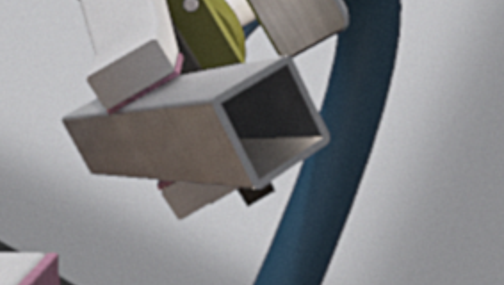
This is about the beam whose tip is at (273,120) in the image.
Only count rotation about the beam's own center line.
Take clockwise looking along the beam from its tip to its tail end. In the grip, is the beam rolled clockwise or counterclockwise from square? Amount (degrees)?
5 degrees clockwise
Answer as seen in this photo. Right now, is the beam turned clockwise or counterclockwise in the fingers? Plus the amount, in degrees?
5 degrees clockwise
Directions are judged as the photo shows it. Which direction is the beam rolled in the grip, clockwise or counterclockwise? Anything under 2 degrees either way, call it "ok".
Clockwise
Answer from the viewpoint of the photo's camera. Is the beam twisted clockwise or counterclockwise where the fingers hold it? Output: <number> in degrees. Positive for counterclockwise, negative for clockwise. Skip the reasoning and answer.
-5
